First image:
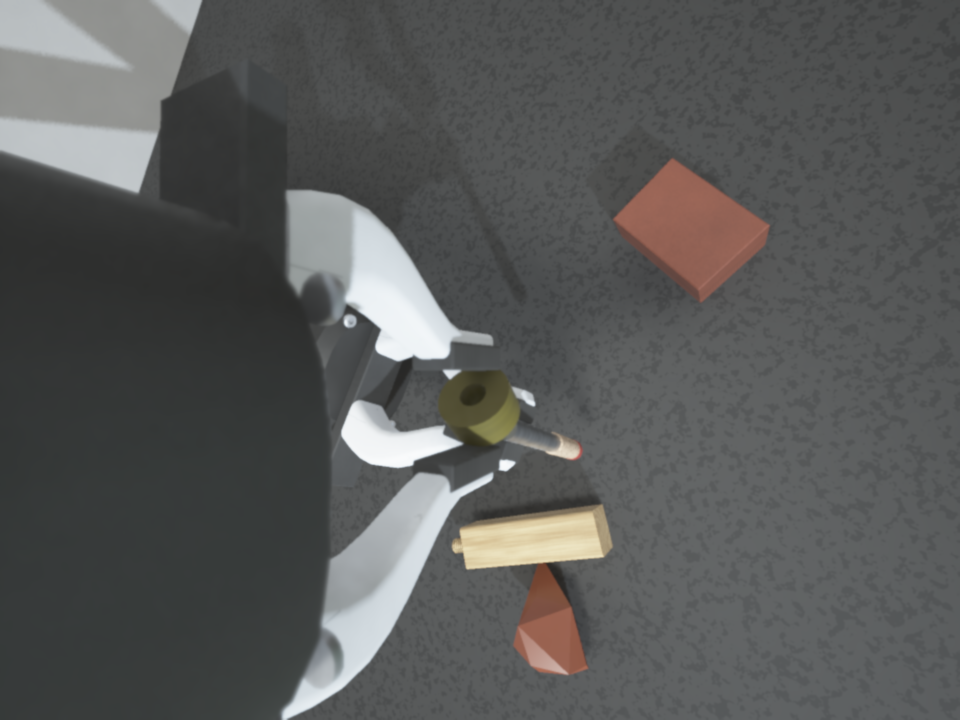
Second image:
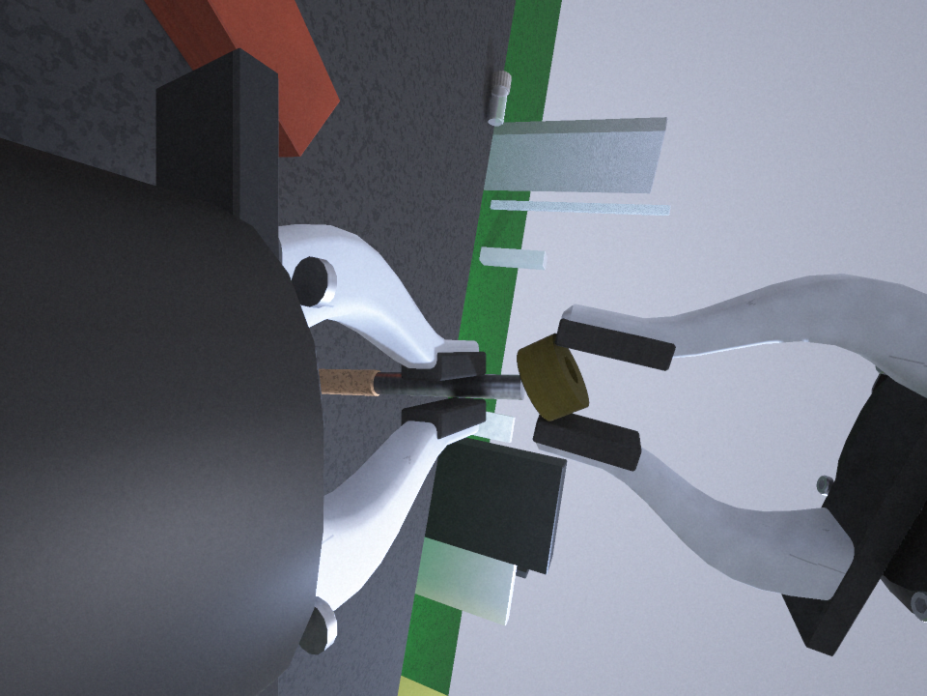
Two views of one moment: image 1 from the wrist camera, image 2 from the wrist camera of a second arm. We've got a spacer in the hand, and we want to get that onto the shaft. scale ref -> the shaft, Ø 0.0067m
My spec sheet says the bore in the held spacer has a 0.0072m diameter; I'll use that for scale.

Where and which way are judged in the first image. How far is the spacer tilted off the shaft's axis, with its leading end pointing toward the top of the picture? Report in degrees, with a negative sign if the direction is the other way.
-24
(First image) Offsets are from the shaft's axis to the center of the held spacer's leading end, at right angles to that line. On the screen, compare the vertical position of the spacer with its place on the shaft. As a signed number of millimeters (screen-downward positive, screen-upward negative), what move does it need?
+1 mm
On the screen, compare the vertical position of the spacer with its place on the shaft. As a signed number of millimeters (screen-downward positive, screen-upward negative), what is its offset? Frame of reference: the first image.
-1 mm
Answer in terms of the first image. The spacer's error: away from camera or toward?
Away from the camera.
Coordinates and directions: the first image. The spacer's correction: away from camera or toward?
Toward the camera.
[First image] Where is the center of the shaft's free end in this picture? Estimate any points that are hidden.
(505, 427)
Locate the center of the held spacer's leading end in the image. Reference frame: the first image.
(485, 415)
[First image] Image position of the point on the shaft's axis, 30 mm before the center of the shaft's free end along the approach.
(451, 410)
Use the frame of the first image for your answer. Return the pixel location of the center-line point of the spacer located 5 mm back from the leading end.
(479, 405)
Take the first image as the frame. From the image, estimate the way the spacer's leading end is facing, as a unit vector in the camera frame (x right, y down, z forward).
[0.34, 0.64, 0.69]
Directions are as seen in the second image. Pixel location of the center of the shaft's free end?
(522, 387)
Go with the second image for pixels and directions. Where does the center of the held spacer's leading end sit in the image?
(535, 384)
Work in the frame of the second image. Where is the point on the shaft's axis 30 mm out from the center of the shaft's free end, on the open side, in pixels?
(645, 391)
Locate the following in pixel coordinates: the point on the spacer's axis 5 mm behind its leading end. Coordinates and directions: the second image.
(553, 377)
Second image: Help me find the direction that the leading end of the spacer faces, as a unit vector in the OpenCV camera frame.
[-0.83, 0.41, 0.39]
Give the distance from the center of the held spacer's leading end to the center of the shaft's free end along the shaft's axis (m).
0.004 m
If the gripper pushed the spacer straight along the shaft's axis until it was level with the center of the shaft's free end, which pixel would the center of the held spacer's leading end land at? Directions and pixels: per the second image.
(519, 384)
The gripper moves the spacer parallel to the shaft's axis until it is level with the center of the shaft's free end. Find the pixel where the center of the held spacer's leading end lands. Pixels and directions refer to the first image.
(491, 417)
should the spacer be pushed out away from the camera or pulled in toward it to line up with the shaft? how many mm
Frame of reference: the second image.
pushed out away from the camera, 5 mm
